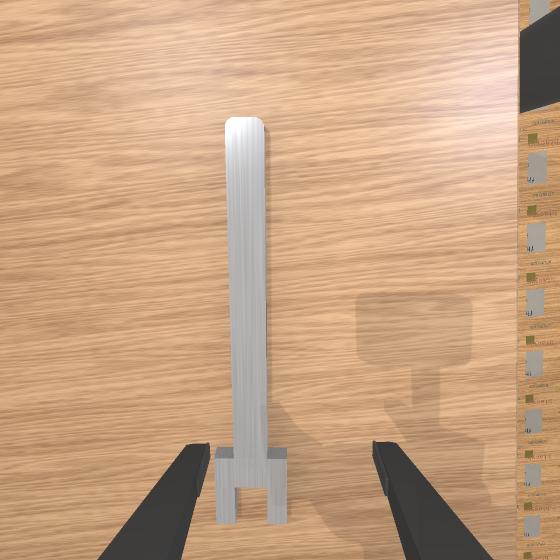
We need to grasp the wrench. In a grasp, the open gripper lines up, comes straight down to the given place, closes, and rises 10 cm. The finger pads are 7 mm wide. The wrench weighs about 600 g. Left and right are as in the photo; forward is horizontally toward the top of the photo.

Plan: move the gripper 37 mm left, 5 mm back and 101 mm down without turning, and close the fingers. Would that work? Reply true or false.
true

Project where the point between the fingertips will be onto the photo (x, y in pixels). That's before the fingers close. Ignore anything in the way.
(230, 358)

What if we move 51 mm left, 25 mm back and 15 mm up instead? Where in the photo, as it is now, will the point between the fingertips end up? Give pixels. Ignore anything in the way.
(153, 534)

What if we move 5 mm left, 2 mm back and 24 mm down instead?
(278, 420)
